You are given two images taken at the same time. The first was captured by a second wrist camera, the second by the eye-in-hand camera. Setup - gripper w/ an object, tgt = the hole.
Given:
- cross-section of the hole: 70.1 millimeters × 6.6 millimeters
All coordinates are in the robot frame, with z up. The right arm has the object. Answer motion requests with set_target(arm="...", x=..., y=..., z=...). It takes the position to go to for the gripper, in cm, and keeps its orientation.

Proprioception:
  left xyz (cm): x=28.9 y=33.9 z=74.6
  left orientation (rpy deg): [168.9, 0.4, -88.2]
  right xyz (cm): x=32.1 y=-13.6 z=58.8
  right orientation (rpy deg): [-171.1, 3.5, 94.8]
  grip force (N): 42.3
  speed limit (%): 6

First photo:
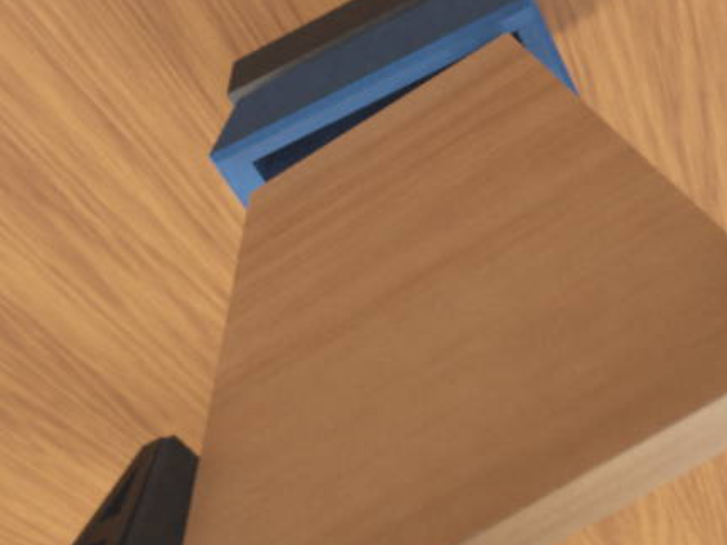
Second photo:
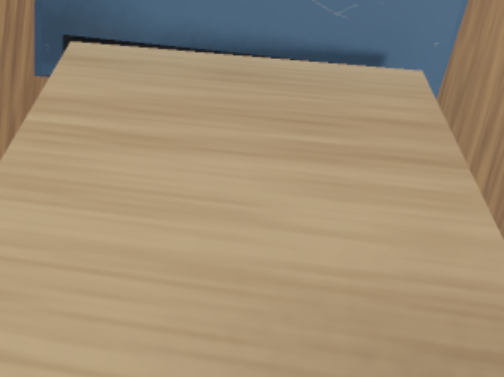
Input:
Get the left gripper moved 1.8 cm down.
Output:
set_target(arm="left", x=28.9, y=33.9, z=72.8)
